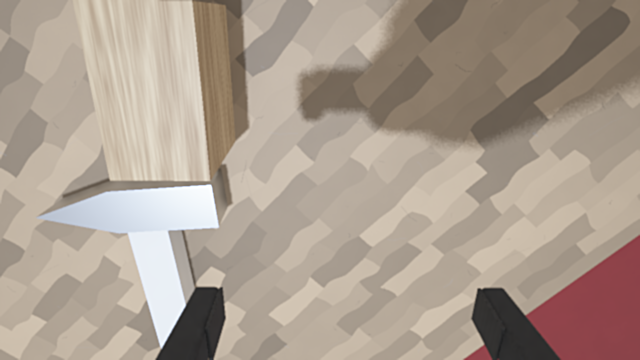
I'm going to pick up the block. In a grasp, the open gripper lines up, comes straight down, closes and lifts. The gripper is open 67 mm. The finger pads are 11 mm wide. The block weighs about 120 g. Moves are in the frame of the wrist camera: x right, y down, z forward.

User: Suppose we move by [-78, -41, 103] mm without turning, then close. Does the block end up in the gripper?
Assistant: No.

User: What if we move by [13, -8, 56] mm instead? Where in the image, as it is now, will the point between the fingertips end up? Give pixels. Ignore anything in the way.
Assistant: [370, 240]

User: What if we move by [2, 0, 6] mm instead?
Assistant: [355, 296]
